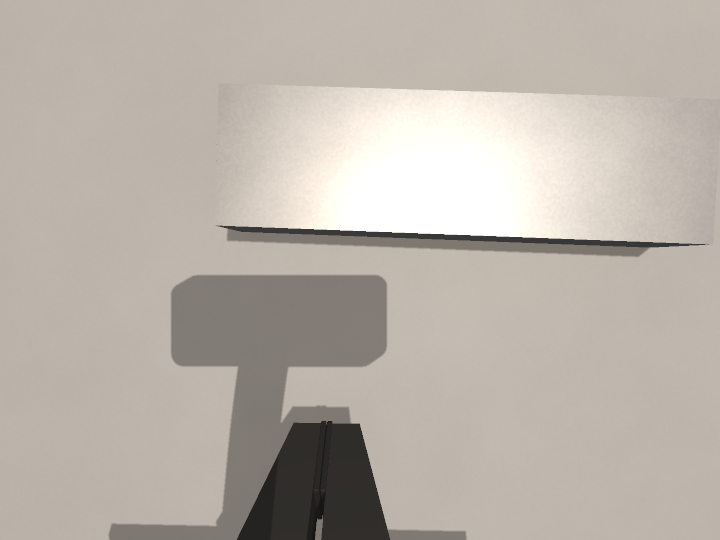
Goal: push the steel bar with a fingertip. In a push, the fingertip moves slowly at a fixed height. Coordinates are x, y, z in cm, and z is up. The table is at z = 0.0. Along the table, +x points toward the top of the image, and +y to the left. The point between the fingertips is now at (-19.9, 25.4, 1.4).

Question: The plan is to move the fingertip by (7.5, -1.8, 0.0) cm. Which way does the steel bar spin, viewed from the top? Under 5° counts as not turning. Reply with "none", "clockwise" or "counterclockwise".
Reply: clockwise

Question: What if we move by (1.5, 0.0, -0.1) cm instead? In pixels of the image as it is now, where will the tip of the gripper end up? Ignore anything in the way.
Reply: (328, 380)
